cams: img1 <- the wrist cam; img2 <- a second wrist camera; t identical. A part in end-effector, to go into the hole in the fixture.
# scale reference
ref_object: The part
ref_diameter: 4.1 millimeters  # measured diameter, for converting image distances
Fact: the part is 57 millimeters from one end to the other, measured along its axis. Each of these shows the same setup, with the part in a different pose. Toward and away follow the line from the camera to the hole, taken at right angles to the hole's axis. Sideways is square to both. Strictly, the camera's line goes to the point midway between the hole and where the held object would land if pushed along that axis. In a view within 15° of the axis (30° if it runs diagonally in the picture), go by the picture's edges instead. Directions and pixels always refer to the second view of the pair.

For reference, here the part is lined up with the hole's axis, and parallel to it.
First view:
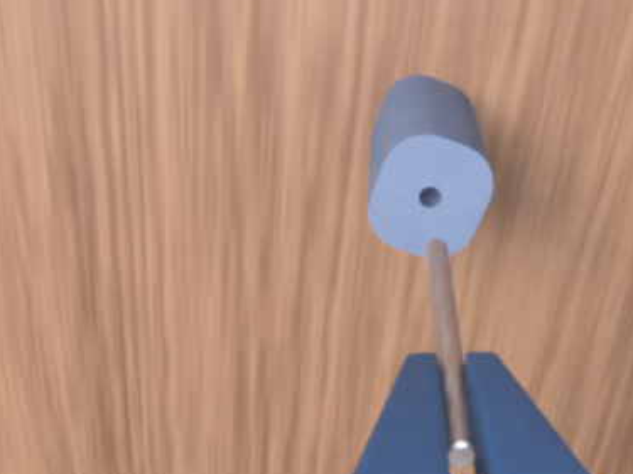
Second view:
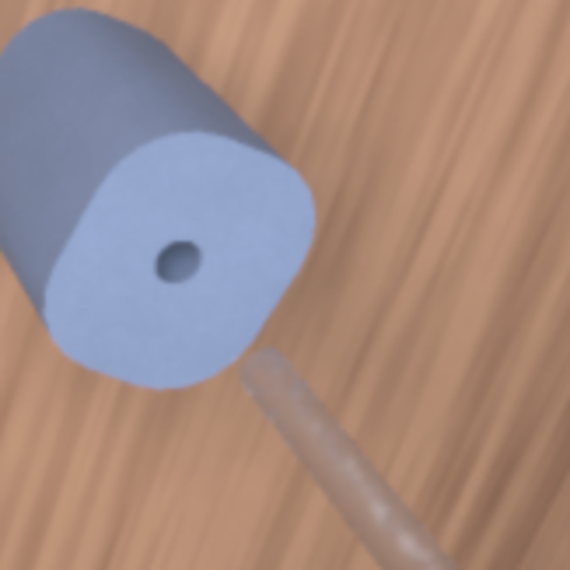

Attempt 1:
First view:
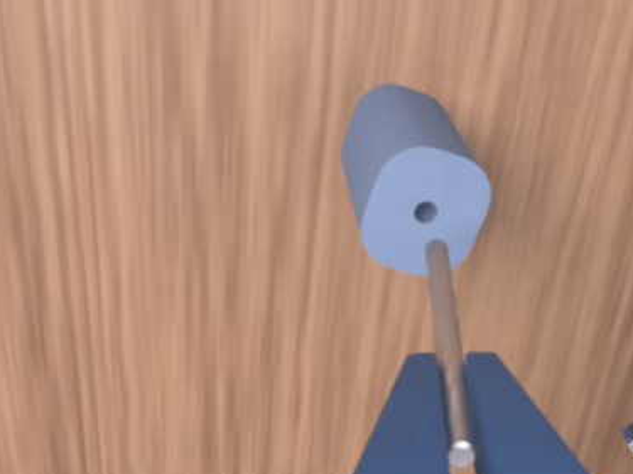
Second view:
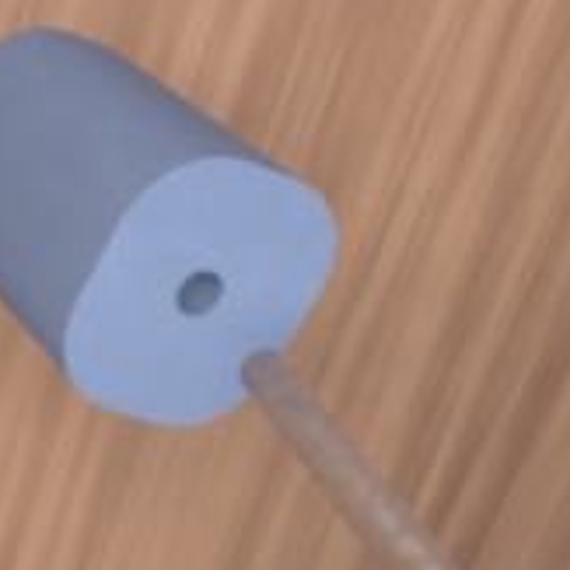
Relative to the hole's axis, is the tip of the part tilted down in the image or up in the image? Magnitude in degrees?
5.1 degrees up

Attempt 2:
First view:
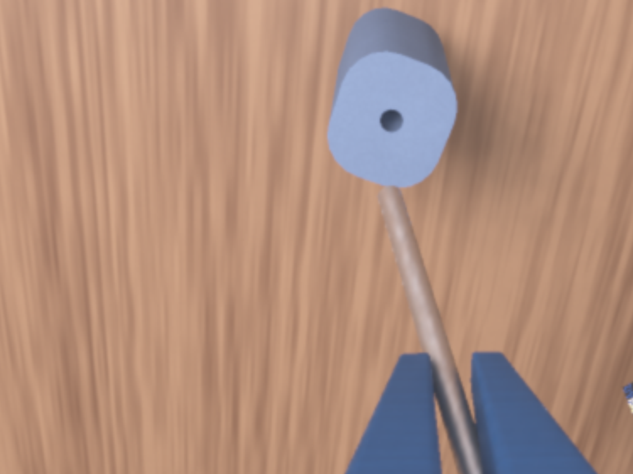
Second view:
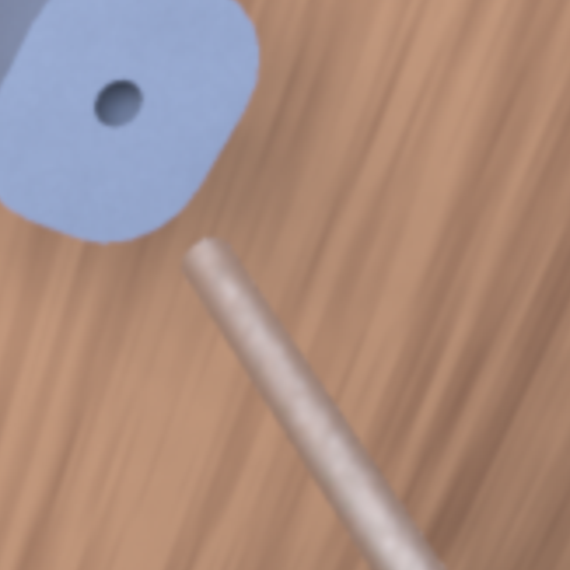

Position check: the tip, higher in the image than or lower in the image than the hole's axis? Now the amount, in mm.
3.4 mm lower

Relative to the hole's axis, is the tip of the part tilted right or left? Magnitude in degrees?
10.7 degrees left

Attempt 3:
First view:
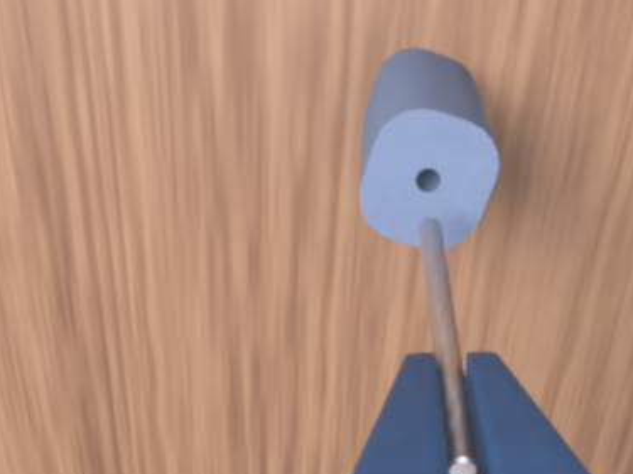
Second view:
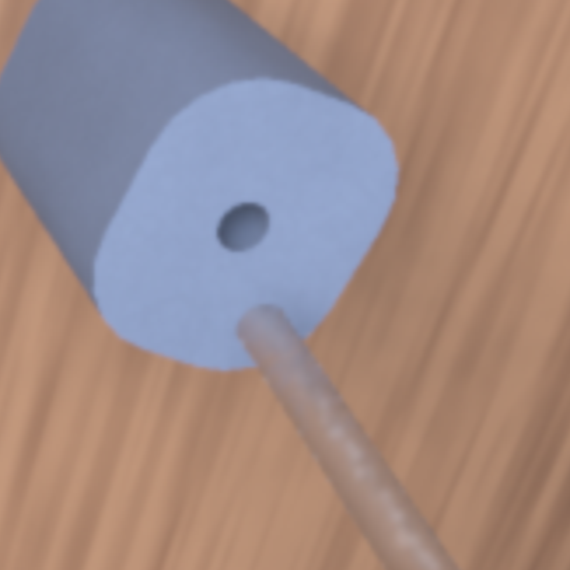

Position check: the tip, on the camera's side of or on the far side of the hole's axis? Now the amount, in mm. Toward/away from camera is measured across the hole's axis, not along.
3.8 mm to the far side
